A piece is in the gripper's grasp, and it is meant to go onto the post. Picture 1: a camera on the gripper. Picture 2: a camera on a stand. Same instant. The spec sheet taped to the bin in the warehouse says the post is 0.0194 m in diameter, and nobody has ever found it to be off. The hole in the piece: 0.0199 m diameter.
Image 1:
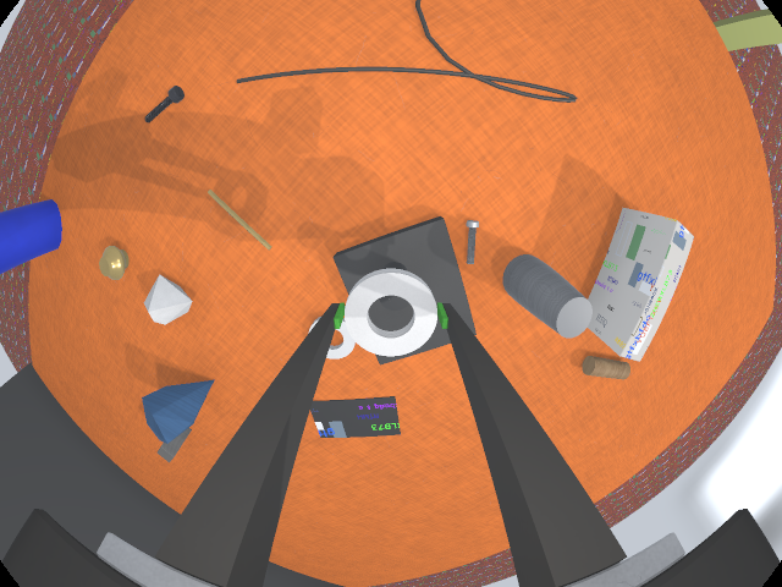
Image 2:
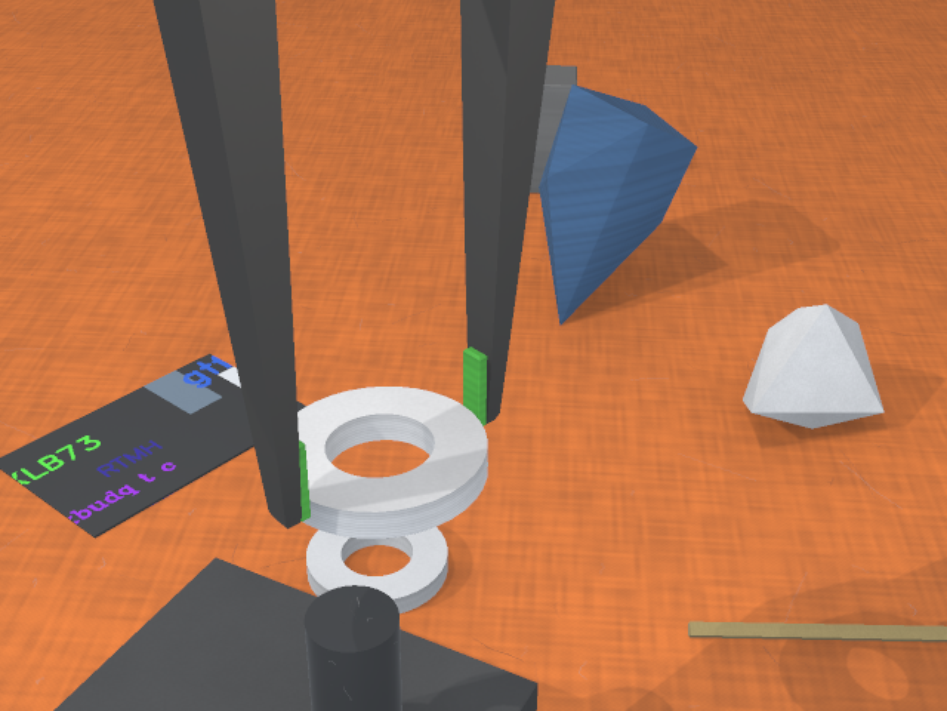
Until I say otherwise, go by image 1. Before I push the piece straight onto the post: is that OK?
No. Move the piece 0.0023 m to the right and 0.0083 m away from the viewer. Then push it straight on.

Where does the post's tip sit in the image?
(395,295)

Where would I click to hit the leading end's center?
(390,311)

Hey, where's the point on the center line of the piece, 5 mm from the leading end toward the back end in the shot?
(391,316)

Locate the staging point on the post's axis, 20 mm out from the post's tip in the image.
(395,309)

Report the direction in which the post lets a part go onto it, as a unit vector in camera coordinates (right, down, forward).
[0.00, -0.35, 0.93]

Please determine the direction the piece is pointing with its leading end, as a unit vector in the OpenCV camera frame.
[-0.01, -0.38, 0.93]

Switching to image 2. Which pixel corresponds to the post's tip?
(352,617)

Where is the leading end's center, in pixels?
(381,471)

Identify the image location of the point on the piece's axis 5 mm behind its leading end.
(380,449)

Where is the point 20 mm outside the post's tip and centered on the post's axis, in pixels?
(347,542)

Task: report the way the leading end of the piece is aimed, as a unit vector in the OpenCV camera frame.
[0.01, 0.86, 0.52]

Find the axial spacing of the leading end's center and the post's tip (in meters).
0.0406 m

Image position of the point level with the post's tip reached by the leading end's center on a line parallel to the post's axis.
(387,633)

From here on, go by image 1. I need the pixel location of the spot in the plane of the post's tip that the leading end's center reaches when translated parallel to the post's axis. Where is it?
(390,281)
